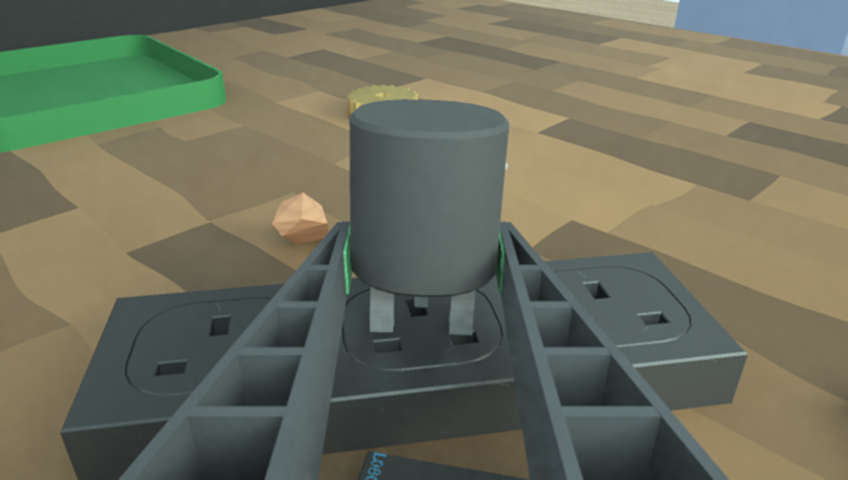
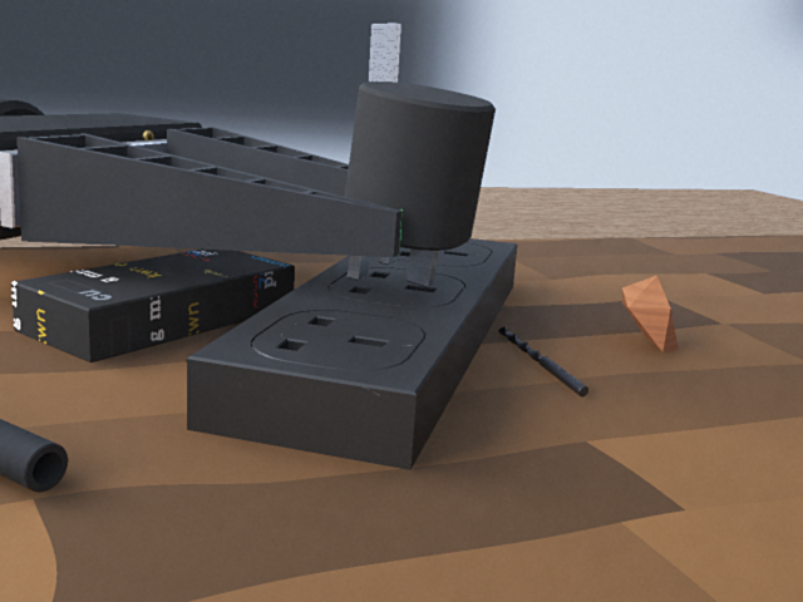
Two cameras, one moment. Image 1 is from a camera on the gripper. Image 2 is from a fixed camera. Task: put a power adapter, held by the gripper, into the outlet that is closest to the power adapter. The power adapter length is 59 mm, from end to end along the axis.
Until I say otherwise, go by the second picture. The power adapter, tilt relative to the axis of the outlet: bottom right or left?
Left
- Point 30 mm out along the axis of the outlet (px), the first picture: (420, 233)
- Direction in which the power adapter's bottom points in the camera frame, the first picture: [-0.04, 0.92, 0.39]
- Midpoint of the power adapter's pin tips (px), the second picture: (398, 277)
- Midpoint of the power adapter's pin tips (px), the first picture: (420, 314)
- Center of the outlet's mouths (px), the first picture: (420, 321)

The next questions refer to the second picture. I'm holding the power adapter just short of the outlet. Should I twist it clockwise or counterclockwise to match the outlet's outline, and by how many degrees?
Counterclockwise, 10 degrees.

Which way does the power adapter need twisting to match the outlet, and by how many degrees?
Counterclockwise, 10°
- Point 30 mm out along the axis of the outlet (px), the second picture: (404, 194)

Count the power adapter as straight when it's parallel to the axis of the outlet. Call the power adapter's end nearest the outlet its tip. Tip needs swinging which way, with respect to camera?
Toward the camera.
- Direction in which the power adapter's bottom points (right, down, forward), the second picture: [-0.15, 0.93, 0.34]
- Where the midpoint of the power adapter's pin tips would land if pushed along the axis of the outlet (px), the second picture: (397, 285)
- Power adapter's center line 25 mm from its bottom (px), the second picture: (410, 202)
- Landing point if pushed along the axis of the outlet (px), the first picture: (420, 321)
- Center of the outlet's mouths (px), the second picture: (398, 285)
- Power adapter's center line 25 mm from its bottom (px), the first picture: (424, 235)

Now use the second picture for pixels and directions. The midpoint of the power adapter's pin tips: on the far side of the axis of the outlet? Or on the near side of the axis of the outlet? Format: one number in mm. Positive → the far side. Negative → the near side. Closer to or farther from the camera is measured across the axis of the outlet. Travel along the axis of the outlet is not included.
-0.1

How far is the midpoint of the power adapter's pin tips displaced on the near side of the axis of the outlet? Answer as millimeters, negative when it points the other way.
0.1
